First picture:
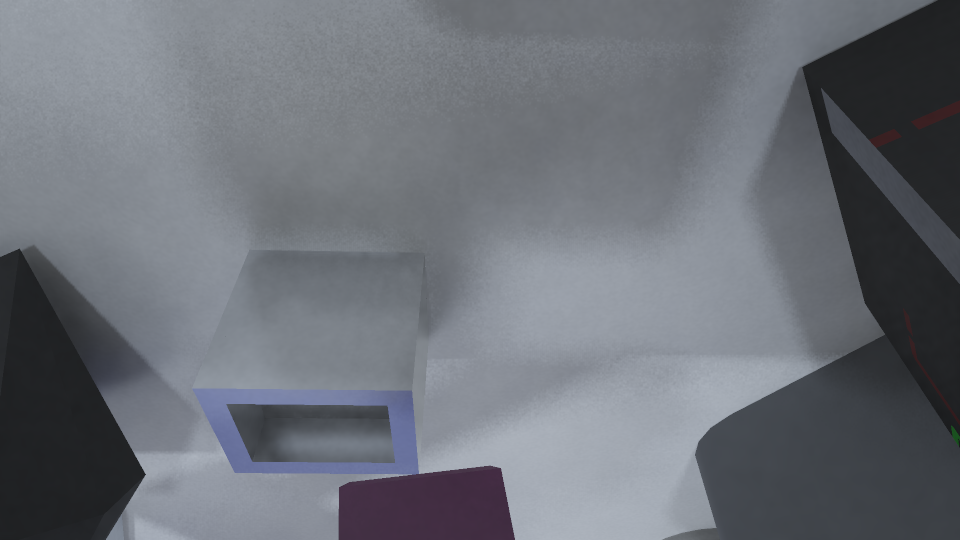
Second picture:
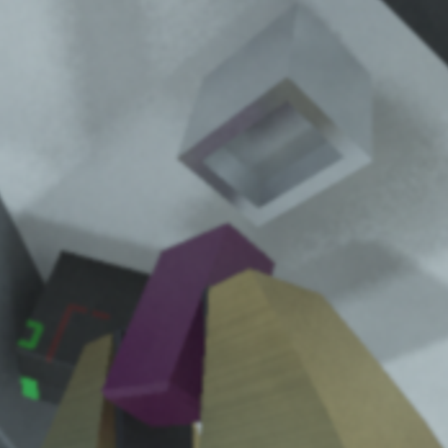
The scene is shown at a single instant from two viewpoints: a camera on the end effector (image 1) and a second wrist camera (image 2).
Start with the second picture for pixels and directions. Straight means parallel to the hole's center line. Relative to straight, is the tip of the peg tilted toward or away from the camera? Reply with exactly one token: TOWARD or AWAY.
TOWARD

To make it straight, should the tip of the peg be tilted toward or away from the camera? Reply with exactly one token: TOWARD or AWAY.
AWAY

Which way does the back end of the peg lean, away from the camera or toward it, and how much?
Away from the camera, 7 degrees.

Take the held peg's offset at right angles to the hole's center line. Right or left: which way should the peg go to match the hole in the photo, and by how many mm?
Right, 5.2 mm

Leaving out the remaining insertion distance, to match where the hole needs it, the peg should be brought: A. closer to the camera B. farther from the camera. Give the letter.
A

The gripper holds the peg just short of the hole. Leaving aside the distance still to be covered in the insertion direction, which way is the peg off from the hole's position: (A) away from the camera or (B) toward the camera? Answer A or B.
A

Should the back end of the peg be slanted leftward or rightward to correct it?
It should be slanted rightward.
